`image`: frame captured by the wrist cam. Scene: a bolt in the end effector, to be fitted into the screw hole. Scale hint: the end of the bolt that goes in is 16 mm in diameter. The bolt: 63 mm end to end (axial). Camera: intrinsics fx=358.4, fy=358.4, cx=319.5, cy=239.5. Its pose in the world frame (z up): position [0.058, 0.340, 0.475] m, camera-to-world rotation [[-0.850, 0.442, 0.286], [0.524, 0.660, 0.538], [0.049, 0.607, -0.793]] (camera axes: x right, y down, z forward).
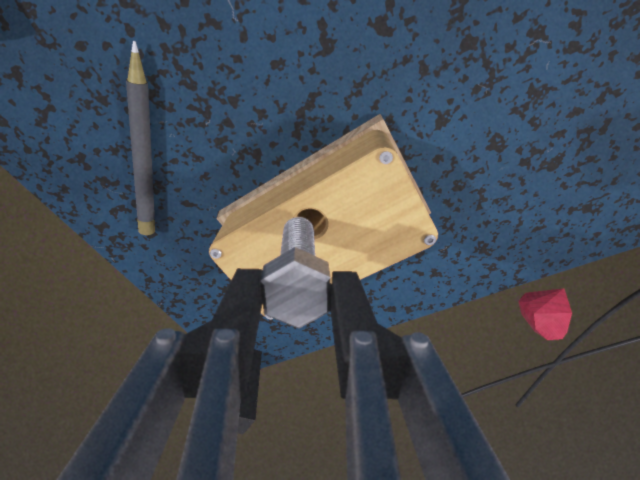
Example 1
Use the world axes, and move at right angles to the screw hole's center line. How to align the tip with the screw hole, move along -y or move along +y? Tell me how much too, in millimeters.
+y, 3.1 mm
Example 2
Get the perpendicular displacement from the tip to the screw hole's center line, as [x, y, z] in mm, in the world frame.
[-4.6, 3.1, 0.5]
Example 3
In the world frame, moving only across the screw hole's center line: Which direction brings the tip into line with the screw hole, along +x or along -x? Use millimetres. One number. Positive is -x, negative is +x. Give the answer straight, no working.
4.6
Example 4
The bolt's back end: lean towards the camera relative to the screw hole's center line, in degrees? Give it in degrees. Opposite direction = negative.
6
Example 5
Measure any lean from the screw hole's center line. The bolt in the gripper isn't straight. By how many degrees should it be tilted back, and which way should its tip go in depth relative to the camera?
6°, tip toward the camera
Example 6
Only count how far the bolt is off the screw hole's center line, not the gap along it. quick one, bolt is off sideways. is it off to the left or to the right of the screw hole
to the left
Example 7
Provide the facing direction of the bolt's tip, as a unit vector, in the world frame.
[0.12, 0.20, -0.97]
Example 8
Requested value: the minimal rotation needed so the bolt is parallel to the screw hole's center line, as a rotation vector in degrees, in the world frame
[-3, 7, 1]
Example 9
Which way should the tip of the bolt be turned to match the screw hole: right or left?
Right
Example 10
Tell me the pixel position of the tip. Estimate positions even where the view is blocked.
(298, 230)
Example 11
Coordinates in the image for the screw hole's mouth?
(310, 223)
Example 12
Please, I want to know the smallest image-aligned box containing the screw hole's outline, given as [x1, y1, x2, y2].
[294, 209, 325, 237]
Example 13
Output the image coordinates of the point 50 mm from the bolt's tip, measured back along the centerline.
(297, 279)
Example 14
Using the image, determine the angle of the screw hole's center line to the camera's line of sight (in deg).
28°
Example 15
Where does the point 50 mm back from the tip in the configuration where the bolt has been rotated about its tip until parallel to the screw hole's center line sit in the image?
(288, 290)
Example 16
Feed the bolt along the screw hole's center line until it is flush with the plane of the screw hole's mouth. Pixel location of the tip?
(299, 223)
